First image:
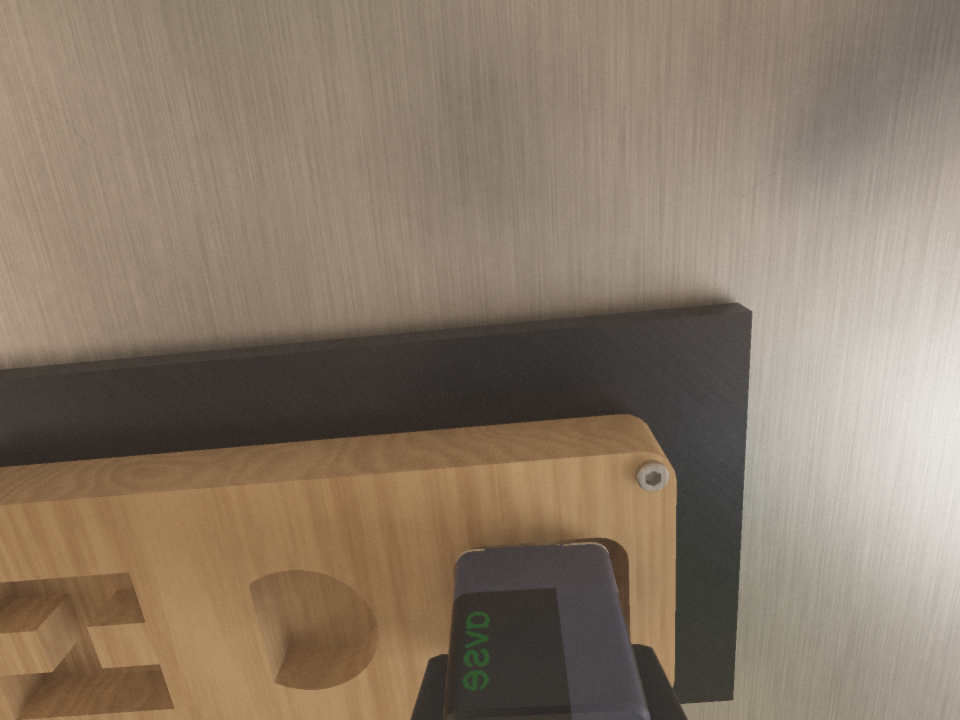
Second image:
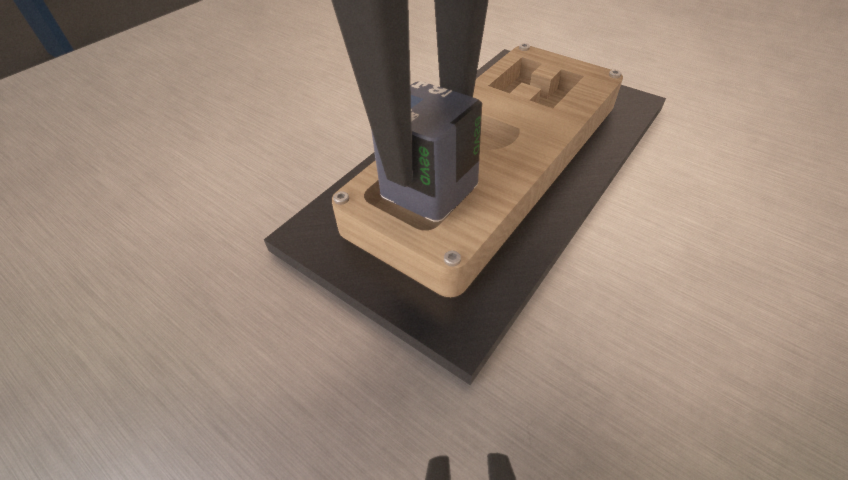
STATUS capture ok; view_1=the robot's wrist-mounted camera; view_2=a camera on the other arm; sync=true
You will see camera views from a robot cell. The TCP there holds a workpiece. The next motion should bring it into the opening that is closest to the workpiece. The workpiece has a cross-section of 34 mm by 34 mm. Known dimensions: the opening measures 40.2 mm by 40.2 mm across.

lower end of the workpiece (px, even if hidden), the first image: [535, 603]
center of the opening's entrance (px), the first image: [544, 614]
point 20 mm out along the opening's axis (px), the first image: [553, 683]
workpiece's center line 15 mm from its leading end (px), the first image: [539, 656]
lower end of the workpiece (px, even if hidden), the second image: [429, 189]
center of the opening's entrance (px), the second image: [419, 189]
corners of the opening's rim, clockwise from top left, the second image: [357, 197], [411, 151], [480, 182], [429, 235]
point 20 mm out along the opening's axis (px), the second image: [418, 155]
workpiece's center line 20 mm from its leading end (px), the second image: [428, 152]
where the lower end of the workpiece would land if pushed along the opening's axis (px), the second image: [429, 191]
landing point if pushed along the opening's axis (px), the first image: [535, 599]
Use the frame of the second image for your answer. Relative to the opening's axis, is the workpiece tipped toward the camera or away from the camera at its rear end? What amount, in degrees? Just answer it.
away, 2.9 degrees
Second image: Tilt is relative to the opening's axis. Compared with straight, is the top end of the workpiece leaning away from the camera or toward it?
Away
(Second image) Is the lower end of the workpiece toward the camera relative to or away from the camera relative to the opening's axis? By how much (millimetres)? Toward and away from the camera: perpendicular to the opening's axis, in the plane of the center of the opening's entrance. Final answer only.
toward, 1.2 mm
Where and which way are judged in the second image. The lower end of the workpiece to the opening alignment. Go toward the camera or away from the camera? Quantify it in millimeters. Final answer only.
away, 1.2 mm
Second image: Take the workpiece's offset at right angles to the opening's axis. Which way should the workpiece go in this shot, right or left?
It should go left.
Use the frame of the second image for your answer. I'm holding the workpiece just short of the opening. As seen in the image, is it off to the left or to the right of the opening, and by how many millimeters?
To the right, 4.7 mm
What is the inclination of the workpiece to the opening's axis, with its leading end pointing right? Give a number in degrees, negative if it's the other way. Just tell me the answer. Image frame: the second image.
1.2
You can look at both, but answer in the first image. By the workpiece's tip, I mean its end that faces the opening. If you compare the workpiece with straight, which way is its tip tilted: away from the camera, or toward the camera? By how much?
Toward the camera, 2.6 degrees
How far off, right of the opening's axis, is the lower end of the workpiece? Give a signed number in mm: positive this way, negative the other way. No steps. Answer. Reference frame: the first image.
-1.7
